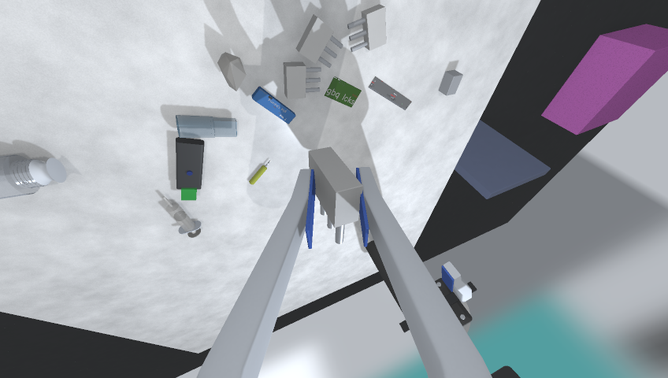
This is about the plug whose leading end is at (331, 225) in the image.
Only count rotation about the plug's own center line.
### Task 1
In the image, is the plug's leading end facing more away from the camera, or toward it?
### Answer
Away
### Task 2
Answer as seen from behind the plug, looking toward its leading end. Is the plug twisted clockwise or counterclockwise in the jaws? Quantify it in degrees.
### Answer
22° counterclockwise
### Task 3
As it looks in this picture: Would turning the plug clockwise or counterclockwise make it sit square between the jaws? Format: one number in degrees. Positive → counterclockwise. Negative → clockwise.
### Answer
-22
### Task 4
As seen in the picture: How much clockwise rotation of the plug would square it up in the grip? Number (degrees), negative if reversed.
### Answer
+22
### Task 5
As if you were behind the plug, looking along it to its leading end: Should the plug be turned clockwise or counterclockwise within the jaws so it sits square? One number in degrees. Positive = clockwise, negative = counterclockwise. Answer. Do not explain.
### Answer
+22
